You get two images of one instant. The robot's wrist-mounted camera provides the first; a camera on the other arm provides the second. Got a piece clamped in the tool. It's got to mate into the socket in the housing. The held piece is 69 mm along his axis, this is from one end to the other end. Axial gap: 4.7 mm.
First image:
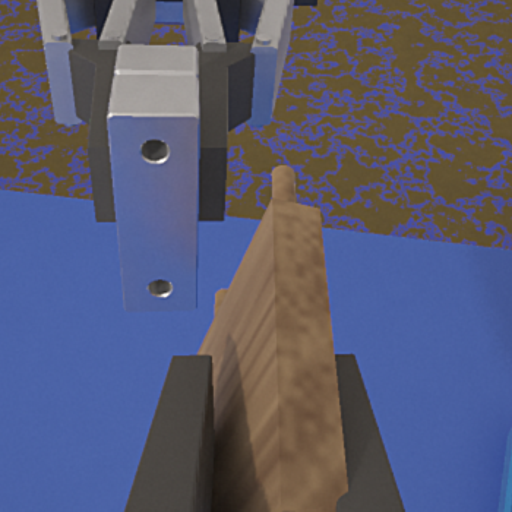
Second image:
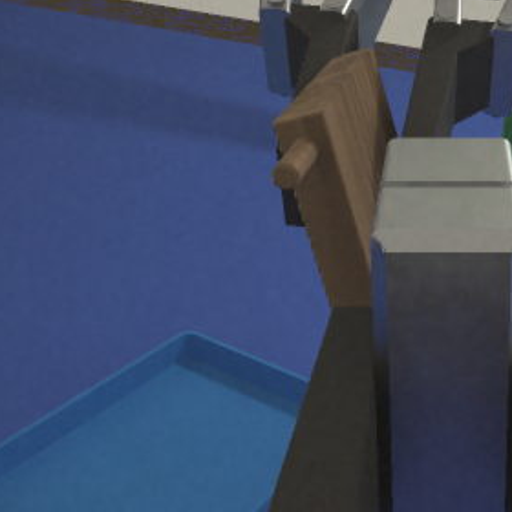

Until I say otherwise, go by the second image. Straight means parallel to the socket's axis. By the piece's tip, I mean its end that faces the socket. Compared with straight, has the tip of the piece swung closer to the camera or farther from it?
closer

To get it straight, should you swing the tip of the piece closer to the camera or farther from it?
farther

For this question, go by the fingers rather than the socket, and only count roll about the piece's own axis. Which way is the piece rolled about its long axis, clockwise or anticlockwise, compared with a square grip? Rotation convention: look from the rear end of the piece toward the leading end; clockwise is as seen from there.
Clockwise

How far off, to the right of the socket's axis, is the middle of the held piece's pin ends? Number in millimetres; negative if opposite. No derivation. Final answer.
-21

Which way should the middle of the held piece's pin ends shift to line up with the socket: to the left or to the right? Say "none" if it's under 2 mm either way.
Right

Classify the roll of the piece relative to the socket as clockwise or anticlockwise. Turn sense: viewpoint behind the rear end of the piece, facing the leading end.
Clockwise

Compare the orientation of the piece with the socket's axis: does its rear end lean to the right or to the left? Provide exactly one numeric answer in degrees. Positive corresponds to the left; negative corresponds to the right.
-5

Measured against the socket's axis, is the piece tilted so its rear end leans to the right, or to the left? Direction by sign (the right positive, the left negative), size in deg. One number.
5

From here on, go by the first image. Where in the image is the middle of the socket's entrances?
(157, 225)

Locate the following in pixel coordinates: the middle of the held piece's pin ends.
(251, 237)

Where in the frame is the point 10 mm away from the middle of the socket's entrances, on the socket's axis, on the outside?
(156, 257)

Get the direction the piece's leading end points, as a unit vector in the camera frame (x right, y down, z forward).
[-0.02, -0.68, 0.74]

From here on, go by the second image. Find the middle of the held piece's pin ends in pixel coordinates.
(322, 295)

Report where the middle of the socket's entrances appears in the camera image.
(448, 313)

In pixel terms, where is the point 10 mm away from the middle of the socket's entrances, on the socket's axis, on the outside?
(448, 280)

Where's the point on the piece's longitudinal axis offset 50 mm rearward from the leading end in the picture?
(371, 185)

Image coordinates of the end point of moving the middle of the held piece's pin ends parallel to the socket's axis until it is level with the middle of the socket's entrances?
(317, 311)

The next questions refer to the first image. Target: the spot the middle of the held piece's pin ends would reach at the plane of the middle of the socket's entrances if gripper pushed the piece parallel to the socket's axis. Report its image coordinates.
(249, 223)

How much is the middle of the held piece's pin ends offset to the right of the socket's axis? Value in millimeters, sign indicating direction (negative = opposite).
21

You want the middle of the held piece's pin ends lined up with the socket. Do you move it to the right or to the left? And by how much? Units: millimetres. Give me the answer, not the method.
Left, 21 mm
